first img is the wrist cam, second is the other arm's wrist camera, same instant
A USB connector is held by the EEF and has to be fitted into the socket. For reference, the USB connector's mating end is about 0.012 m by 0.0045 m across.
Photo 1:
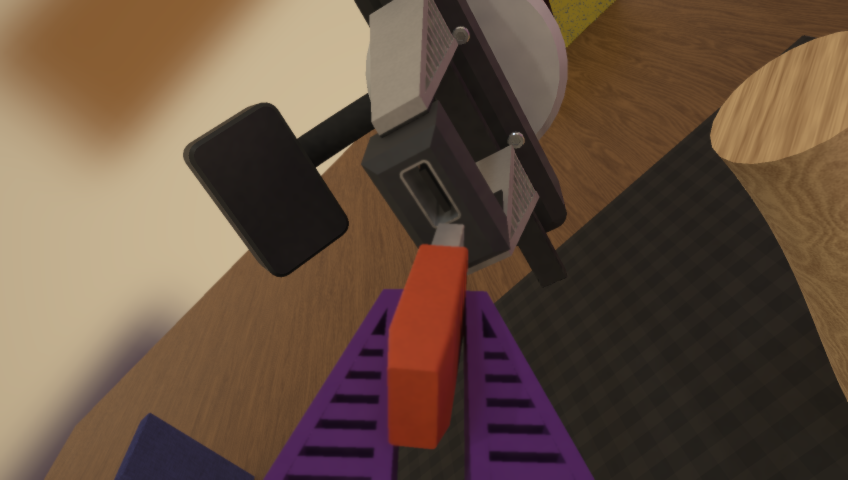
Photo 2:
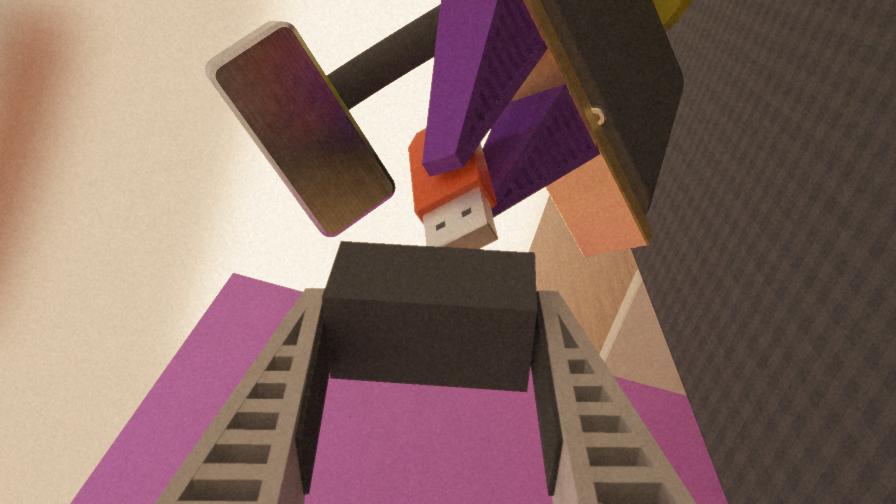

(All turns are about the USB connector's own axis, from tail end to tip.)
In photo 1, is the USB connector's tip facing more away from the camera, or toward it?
Away
